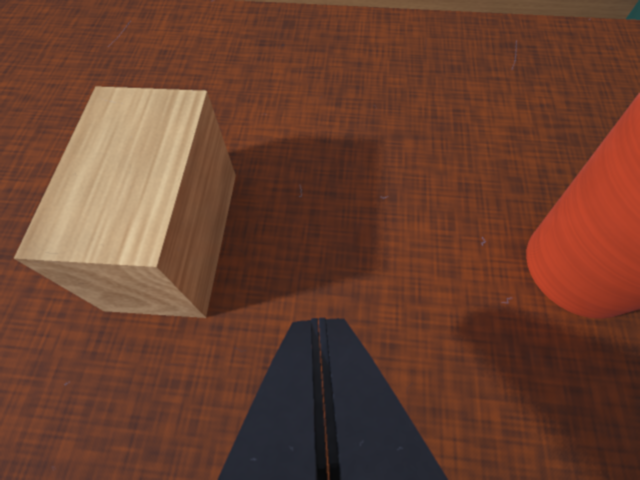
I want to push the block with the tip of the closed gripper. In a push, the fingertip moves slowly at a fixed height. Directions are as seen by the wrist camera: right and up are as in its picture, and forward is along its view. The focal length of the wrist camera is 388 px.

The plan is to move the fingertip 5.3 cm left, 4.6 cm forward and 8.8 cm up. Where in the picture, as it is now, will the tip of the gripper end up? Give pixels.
[181, 71]

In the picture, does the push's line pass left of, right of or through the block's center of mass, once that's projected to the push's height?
Right of it

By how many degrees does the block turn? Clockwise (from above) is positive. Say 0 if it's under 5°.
-24

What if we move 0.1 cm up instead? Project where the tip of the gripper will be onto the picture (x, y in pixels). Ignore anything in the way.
[318, 326]
